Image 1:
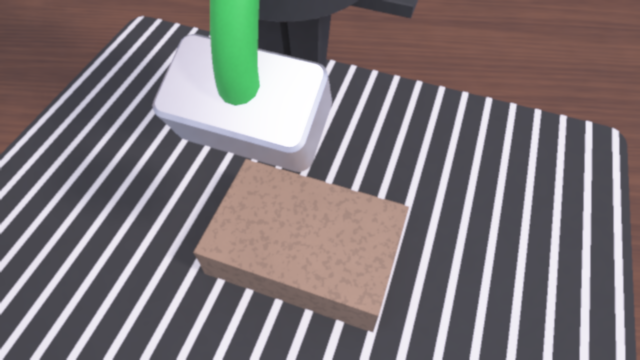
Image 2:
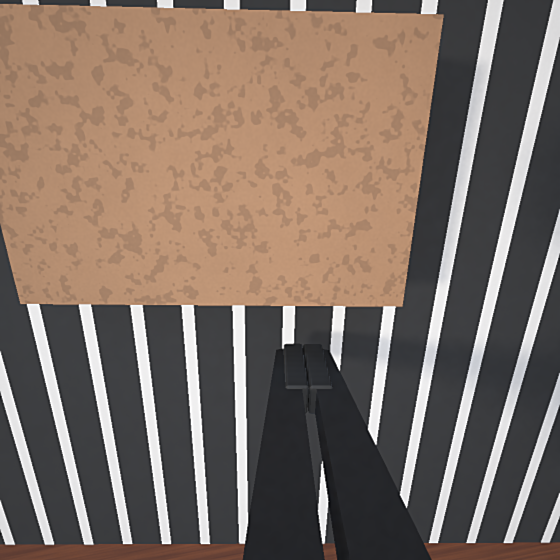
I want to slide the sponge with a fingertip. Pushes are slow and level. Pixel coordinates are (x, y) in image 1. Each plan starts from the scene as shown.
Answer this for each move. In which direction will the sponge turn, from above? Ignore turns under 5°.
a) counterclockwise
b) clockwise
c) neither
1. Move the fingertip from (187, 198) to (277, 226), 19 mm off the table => c
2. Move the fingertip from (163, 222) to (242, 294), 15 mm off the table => a
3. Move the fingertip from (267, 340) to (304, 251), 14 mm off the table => c
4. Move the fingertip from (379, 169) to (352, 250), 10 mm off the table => b
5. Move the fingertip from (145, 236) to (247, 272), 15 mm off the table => a
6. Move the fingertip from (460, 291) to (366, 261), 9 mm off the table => c
